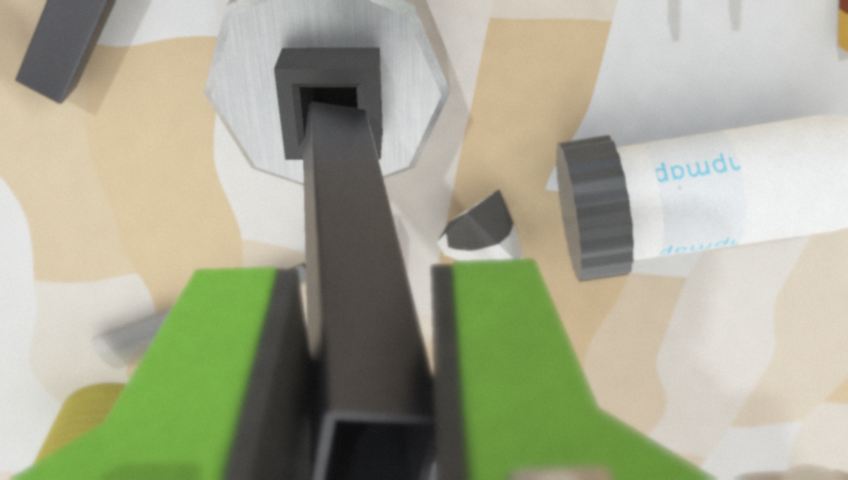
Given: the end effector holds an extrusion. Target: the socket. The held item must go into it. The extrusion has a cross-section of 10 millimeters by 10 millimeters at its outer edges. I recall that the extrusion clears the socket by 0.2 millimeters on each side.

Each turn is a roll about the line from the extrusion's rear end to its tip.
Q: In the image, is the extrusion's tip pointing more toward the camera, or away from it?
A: Away

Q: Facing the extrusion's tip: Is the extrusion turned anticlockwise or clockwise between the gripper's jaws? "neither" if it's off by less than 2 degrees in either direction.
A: Anticlockwise

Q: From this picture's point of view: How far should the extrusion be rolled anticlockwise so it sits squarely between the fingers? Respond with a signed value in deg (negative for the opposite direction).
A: 13.5

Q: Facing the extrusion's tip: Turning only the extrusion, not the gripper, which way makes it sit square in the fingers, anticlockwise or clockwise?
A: Clockwise

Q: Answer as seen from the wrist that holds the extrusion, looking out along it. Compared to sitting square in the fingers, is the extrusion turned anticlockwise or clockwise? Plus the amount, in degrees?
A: Clockwise, 13.5 degrees
